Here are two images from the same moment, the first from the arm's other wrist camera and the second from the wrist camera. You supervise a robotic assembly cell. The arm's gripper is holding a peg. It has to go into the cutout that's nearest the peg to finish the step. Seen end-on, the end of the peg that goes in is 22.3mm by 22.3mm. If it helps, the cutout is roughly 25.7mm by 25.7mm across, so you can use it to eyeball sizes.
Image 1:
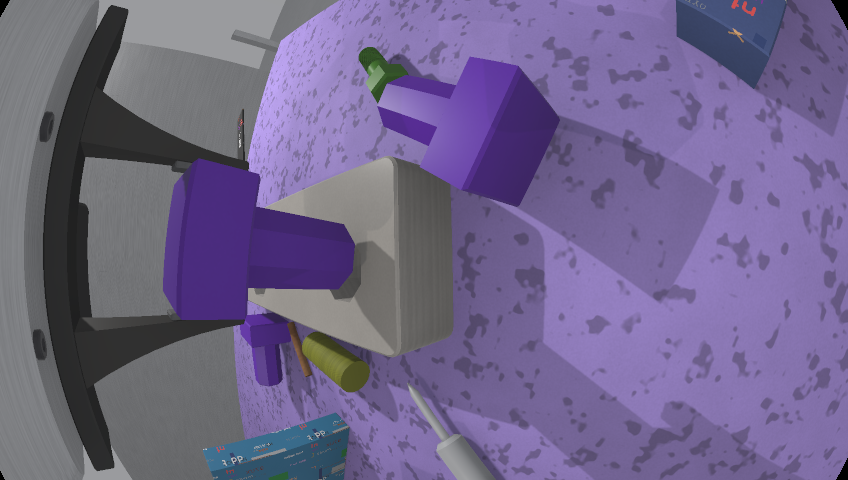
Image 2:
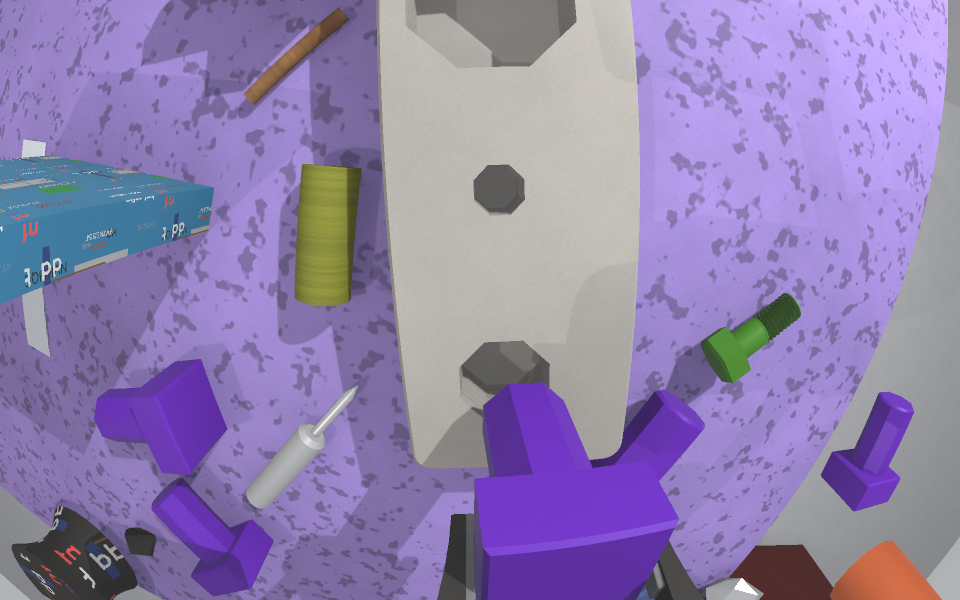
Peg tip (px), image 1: [335, 256]
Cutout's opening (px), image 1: [340, 267]
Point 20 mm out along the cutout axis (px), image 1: [293, 269]
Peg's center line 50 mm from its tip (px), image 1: [193, 240]
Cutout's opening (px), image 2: [504, 382]
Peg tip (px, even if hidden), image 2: [522, 413]
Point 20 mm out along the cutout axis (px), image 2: [509, 420]
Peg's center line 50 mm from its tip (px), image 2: [565, 565]
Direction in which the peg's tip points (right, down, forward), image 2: [-0.10, -0.39, 0.91]
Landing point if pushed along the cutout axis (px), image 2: [520, 402]
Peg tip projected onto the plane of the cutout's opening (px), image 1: [350, 256]
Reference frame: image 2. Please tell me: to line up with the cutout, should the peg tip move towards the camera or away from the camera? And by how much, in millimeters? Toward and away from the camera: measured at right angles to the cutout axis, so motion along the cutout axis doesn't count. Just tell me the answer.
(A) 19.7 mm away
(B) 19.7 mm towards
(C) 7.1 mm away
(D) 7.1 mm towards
D
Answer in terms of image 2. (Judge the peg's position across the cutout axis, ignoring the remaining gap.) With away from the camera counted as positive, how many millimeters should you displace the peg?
-7.1 mm
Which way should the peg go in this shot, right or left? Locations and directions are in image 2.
It should go left.
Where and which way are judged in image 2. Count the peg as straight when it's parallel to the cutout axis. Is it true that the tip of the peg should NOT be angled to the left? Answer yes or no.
yes
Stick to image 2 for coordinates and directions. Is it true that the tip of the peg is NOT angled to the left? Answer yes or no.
no
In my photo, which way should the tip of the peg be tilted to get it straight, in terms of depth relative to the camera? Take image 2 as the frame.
Away from the camera
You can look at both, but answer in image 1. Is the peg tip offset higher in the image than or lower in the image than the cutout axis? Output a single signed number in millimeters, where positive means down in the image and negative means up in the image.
-4.2
